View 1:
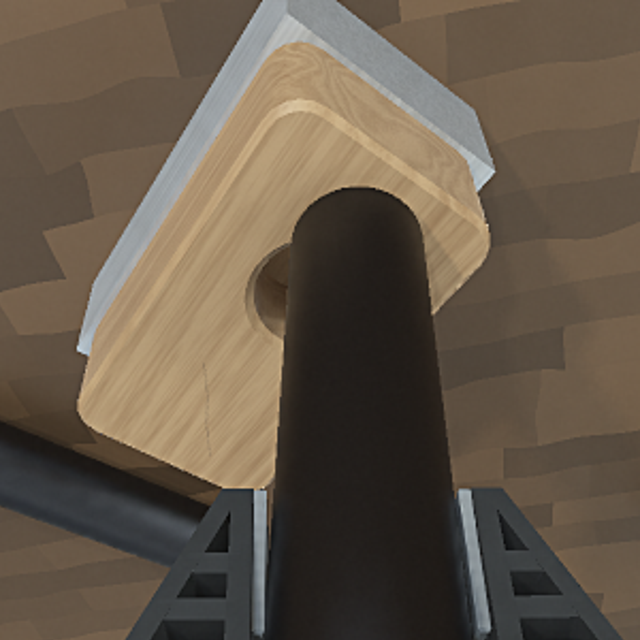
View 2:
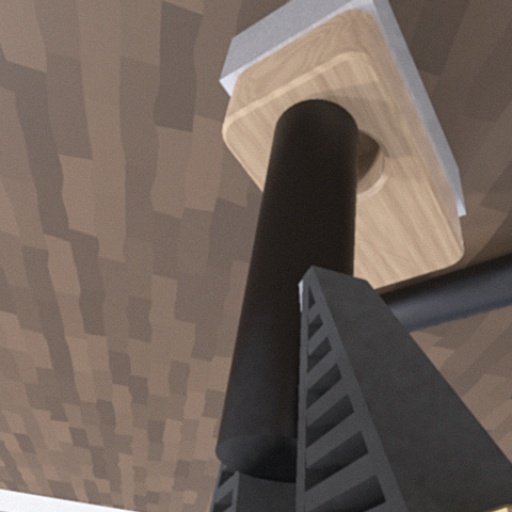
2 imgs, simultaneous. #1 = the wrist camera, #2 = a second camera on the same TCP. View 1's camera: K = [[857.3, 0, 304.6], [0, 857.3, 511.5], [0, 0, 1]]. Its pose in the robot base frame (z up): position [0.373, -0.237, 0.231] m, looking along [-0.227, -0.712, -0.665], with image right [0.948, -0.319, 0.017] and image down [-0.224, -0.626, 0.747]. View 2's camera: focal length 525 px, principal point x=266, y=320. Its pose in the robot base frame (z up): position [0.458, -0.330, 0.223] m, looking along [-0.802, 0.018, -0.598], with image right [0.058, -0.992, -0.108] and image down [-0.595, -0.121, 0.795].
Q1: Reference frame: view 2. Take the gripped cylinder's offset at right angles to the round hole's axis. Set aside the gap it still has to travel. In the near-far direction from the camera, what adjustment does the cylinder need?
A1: Move it farther from the camera.
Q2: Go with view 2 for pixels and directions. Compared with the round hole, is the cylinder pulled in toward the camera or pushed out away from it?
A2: Pulled in
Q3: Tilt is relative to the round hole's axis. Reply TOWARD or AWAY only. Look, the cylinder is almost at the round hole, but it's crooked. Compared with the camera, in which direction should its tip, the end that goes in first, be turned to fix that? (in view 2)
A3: AWAY
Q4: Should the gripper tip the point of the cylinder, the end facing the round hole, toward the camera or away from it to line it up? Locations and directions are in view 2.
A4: Away from it
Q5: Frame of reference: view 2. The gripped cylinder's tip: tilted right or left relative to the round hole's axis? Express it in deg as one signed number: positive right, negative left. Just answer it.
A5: 0.9
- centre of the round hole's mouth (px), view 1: x=316, y=302
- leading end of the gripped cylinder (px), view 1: x=356, y=249
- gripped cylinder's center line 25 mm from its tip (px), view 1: x=358, y=318
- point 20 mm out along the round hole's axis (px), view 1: x=319, y=356
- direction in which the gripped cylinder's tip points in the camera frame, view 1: [0.03, -0.75, 0.66]
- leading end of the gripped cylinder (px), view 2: x=316, y=137
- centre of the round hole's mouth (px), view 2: x=343, y=168
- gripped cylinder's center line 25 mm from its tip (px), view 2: x=310, y=187
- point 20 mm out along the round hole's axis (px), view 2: x=342, y=205
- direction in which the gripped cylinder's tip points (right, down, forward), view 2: [0.12, -0.82, 0.56]
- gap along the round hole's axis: 2.3 mm
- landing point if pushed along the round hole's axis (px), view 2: x=316, y=133
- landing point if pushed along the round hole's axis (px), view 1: x=356, y=243
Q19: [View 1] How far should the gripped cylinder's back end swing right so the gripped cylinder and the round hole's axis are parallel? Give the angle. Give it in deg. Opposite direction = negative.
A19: 2.5
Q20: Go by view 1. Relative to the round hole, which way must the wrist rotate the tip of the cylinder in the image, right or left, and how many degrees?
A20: Left, 2.5 degrees
